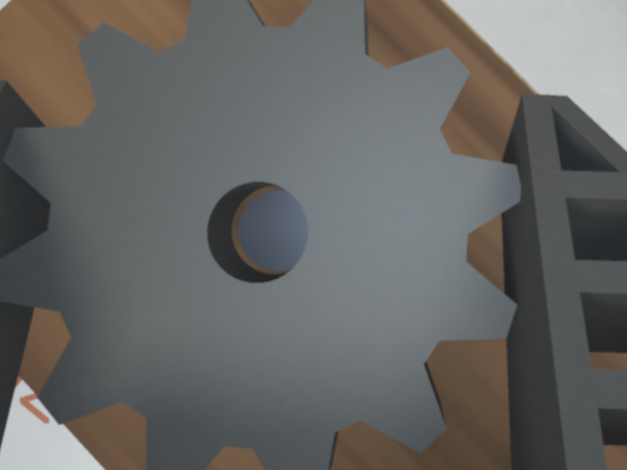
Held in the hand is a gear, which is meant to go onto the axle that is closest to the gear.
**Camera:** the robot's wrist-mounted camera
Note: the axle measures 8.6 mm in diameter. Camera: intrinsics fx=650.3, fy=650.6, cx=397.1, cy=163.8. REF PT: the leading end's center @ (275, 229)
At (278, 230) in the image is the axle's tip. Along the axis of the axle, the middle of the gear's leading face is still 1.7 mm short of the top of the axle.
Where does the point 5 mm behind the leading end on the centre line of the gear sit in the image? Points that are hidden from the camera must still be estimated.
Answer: (266, 231)
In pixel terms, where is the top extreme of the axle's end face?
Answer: (279, 189)
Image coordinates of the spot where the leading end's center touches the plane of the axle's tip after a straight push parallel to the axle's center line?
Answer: (278, 229)
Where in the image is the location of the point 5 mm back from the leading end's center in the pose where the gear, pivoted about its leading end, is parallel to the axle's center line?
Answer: (265, 230)
